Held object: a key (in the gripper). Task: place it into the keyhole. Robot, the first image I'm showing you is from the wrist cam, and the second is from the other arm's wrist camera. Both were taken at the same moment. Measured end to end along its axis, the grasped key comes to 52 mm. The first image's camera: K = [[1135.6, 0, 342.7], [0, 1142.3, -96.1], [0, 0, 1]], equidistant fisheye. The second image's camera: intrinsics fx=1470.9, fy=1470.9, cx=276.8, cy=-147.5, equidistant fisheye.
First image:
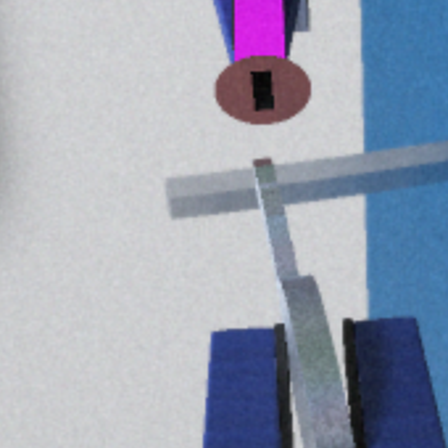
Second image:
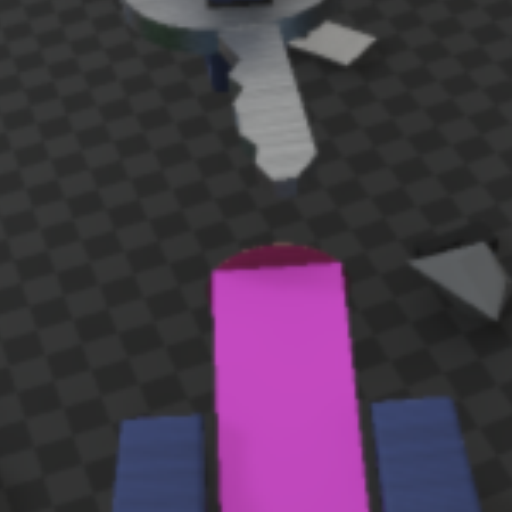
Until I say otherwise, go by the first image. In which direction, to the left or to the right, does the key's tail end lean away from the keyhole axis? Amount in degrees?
7° right
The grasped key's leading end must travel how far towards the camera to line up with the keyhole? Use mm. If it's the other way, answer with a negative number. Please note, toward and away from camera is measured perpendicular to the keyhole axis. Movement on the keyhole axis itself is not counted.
1.5
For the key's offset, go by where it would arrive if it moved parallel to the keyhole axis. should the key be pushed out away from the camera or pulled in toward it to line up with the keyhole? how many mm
pulled in toward the camera, 1.5 mm
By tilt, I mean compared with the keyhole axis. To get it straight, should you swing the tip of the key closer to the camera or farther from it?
closer
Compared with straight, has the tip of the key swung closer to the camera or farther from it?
farther
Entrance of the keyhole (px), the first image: (262, 90)
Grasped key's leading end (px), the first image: (262, 164)
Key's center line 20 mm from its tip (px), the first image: (287, 276)
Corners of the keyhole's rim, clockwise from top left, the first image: (250, 71), (271, 70), (274, 109), (254, 110)
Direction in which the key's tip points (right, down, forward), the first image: [-0.20, -0.47, 0.86]
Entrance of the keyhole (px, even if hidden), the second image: (278, 290)
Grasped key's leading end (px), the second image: (286, 188)
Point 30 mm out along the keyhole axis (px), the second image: (262, 66)
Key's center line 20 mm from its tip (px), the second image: (254, 68)
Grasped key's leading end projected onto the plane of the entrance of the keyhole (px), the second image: (293, 285)
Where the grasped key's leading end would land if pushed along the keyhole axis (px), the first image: (259, 98)
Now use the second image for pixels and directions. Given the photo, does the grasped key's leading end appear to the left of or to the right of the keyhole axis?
Right
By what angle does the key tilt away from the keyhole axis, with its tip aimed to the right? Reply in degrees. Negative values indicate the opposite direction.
7
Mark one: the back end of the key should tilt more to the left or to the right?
right
